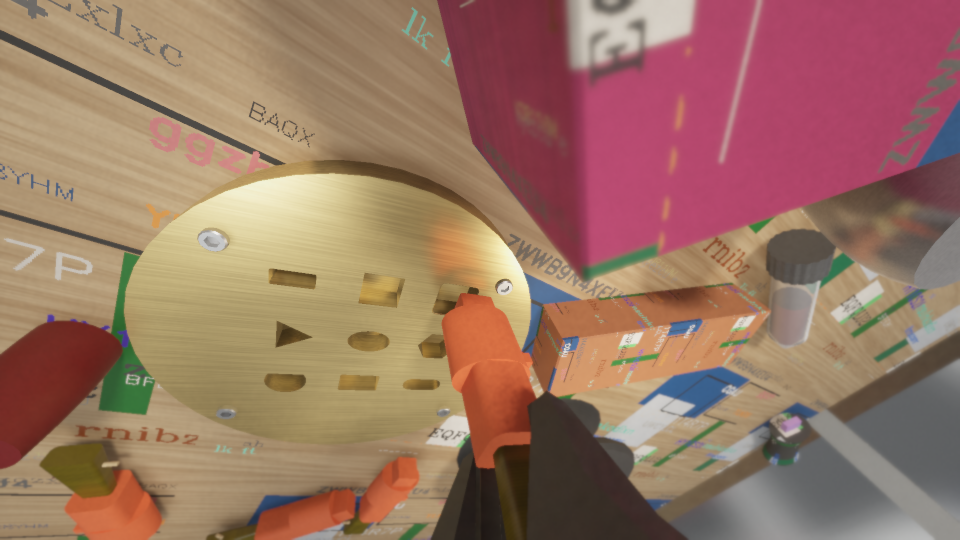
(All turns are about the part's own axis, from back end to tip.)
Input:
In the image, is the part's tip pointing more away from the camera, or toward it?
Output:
away
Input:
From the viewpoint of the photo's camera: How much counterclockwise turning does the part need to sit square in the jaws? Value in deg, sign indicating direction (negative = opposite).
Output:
-20
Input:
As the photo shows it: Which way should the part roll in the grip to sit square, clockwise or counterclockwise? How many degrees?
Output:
20° clockwise
